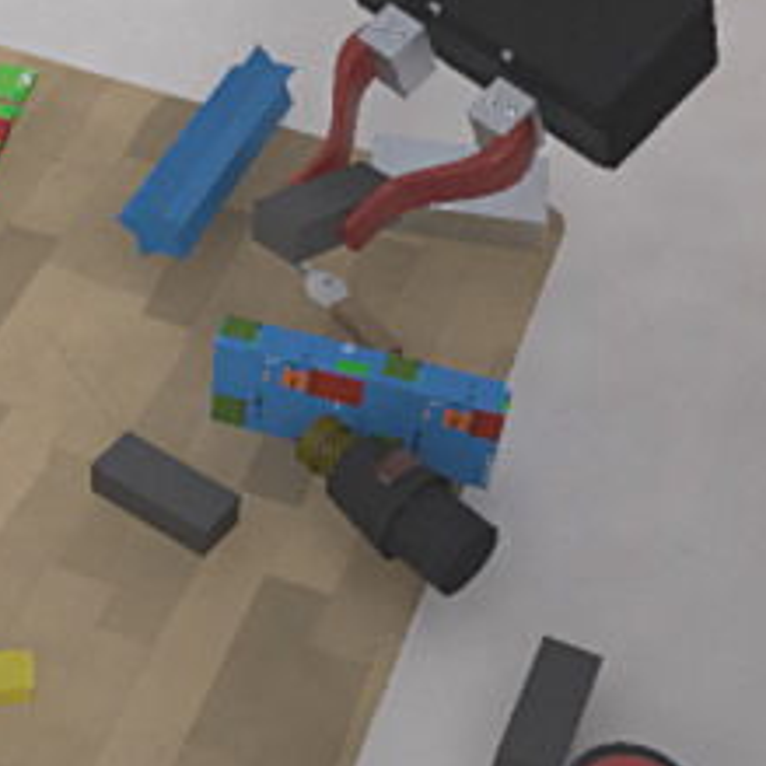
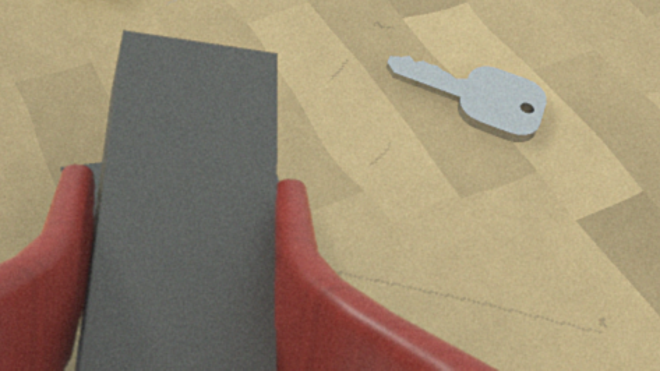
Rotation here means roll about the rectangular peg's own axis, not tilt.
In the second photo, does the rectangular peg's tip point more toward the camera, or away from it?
Away

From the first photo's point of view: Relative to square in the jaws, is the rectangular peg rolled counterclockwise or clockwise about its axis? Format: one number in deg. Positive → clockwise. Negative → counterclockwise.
-7
